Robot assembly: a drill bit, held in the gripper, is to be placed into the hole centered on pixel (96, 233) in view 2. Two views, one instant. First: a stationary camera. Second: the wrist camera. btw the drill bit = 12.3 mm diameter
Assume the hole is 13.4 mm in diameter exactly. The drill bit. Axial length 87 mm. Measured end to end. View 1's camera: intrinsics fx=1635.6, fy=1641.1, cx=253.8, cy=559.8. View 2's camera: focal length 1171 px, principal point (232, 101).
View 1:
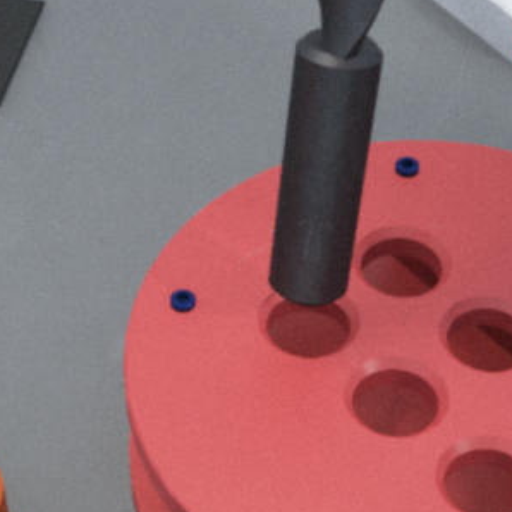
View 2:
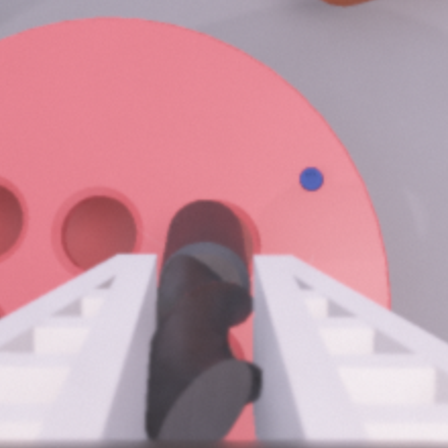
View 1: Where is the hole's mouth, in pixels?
(396, 396)
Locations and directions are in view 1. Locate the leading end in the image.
(307, 289)
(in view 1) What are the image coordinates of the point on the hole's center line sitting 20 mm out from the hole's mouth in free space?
(409, 305)
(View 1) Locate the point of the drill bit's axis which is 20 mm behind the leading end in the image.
(323, 169)
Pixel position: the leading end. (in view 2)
(205, 235)
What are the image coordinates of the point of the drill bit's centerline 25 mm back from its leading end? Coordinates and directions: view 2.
(204, 267)
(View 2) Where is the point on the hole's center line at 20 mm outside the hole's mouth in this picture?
(68, 224)
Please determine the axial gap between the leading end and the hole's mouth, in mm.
8.0
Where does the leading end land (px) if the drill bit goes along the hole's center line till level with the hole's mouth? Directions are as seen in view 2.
(211, 238)
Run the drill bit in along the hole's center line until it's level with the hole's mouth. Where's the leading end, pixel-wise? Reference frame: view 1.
(304, 325)
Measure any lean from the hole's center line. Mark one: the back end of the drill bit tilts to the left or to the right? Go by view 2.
right
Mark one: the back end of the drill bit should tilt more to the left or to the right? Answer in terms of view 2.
left
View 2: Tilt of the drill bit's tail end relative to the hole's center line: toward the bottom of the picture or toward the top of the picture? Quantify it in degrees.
14° down
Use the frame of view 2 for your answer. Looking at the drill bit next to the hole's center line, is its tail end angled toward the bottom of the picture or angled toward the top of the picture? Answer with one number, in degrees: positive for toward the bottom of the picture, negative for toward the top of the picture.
+14
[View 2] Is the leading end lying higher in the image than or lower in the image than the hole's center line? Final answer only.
lower
